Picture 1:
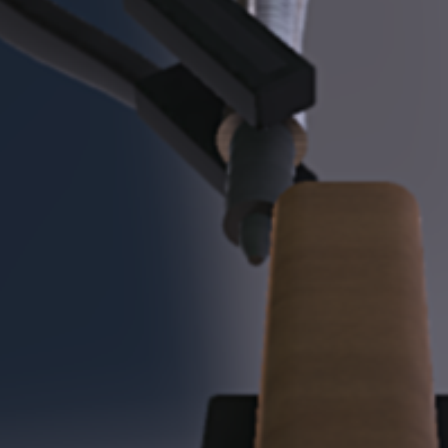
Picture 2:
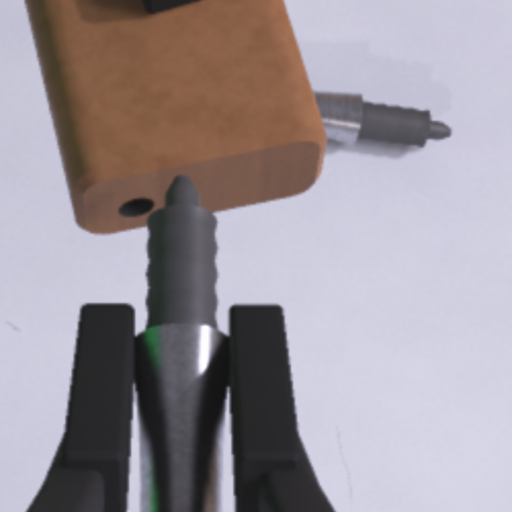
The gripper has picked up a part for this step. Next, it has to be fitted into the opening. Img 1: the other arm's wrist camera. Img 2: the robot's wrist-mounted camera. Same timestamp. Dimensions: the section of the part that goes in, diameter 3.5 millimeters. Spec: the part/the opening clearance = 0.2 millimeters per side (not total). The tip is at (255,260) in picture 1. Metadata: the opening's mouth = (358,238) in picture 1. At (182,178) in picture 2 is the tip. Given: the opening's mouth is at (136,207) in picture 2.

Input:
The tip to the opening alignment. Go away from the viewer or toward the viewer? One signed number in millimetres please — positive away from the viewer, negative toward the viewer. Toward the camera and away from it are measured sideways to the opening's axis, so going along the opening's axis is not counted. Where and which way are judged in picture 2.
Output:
9
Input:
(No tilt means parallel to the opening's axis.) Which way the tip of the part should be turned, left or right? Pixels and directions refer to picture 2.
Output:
It should be turned to the left.
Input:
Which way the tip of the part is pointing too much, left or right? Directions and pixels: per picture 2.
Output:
It points too much to the right.
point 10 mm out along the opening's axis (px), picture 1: (357,189)
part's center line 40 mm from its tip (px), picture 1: (269,17)
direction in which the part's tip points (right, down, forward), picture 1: [0.00, 0.76, -0.65]
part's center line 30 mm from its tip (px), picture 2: (181,464)
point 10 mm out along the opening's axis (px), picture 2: (157,290)
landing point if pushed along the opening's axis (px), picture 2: (174,151)
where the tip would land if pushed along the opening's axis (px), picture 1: (254,277)
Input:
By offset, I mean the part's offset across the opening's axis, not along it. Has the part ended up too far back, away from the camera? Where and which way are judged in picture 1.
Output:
Yes
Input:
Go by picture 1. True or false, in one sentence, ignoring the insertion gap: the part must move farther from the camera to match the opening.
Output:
False, it must not move farther from the camera.
